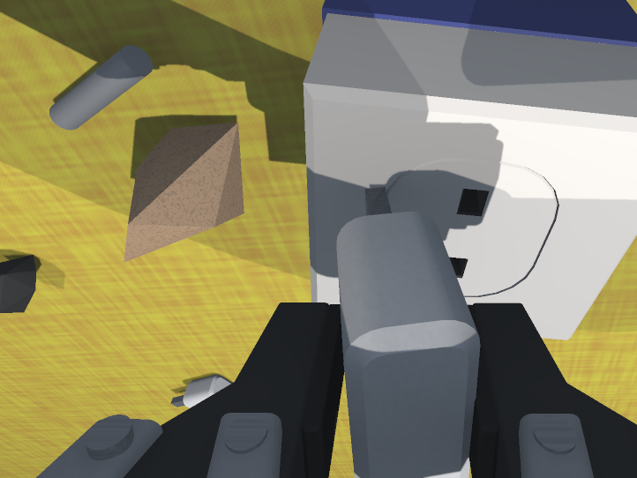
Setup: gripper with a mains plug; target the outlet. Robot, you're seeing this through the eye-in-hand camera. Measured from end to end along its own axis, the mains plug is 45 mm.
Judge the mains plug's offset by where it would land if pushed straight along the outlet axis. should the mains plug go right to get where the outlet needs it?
yes

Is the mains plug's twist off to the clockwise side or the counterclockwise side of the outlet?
counterclockwise

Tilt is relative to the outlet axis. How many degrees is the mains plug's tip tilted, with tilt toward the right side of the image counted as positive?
-11.1°

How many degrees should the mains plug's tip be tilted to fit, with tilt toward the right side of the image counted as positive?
11.1°

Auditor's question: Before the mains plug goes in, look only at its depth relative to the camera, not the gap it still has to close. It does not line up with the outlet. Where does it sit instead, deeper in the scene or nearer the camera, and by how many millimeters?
Nearer the camera, 3.0 mm

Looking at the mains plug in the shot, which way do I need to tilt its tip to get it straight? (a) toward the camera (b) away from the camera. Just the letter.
a

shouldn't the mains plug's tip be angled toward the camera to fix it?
yes

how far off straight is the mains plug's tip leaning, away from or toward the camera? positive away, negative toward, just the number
+13.7°
